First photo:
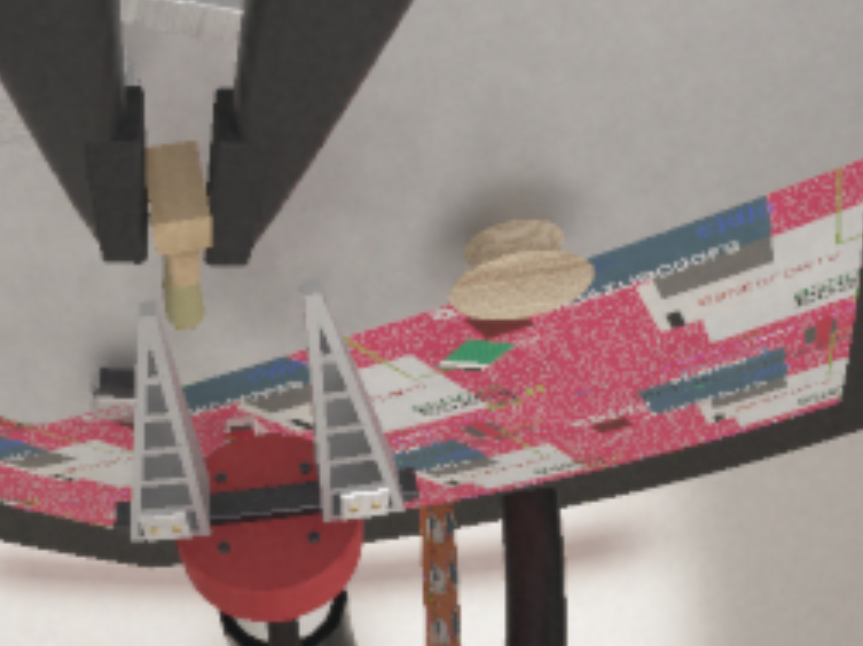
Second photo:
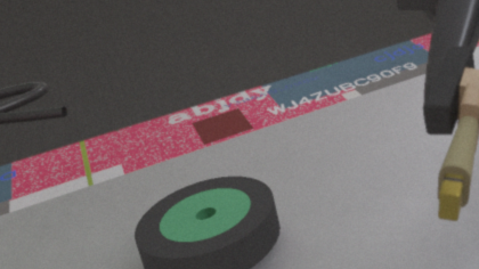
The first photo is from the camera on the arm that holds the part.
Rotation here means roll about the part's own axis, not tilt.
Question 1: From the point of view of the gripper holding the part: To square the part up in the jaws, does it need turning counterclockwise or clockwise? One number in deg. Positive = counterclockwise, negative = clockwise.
-9
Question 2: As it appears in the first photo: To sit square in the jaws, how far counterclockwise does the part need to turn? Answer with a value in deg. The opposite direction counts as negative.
-9
